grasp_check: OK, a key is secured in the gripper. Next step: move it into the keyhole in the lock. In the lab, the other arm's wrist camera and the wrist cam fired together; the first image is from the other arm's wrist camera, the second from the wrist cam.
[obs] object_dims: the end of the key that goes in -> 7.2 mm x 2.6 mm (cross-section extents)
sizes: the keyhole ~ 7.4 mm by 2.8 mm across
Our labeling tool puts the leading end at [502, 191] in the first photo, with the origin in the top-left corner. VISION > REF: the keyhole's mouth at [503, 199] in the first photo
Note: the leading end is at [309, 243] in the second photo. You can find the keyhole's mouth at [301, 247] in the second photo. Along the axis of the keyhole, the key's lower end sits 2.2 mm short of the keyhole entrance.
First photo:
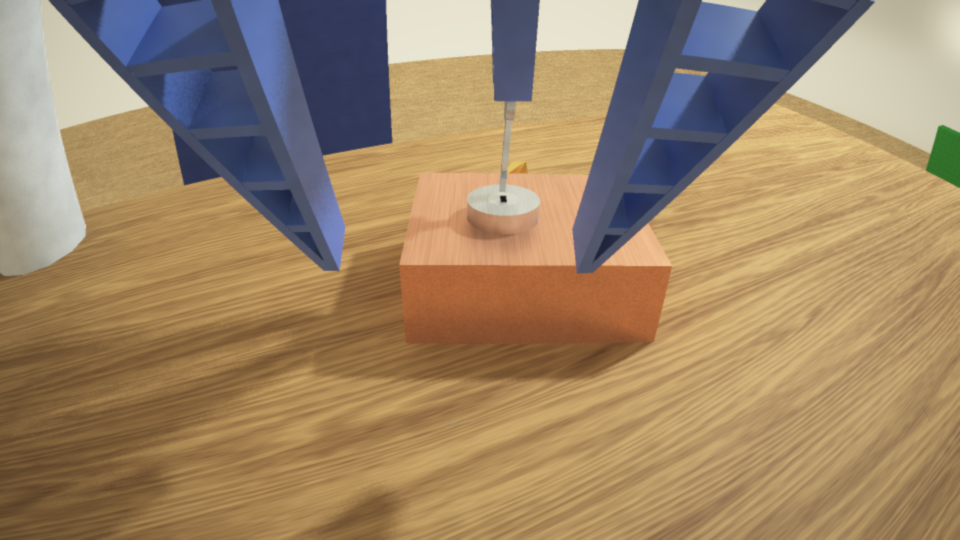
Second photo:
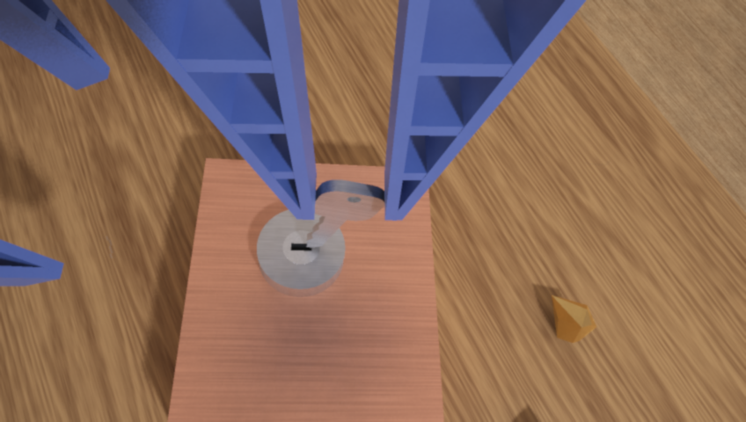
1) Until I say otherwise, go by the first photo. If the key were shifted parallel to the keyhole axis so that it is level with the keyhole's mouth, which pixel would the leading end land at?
[502, 196]
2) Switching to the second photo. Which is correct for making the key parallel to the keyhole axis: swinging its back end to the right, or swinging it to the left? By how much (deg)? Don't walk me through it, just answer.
15° left
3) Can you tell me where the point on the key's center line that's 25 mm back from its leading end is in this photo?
[331, 220]
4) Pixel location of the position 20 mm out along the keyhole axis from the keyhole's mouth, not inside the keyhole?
[301, 223]
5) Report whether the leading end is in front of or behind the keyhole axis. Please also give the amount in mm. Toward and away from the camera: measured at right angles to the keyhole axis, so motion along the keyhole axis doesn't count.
0 mm
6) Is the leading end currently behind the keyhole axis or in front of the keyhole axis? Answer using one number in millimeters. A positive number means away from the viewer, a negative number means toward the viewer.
0
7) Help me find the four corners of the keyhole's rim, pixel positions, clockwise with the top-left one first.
[291, 243], [311, 243], [311, 251], [290, 250]
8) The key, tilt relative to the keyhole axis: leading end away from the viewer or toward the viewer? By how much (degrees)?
5° away
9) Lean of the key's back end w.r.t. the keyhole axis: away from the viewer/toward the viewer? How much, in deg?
5° toward
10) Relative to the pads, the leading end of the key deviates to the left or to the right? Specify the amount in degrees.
20° left
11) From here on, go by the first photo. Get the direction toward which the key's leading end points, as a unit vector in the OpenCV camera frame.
[-0.08, 0.95, 0.29]
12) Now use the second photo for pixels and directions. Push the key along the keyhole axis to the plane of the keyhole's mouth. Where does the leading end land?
[309, 246]
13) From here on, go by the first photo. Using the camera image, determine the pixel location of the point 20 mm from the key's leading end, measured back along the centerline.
[506, 146]
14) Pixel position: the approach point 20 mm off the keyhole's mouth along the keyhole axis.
[504, 155]
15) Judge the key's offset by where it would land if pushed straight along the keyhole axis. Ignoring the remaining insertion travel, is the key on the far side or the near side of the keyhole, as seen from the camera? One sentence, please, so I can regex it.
It is on the far side.
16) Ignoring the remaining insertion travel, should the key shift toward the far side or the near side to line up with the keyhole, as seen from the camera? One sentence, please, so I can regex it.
It should shift toward the near side.
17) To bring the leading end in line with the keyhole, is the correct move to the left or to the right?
Right
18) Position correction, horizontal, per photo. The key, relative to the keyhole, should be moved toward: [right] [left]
Right
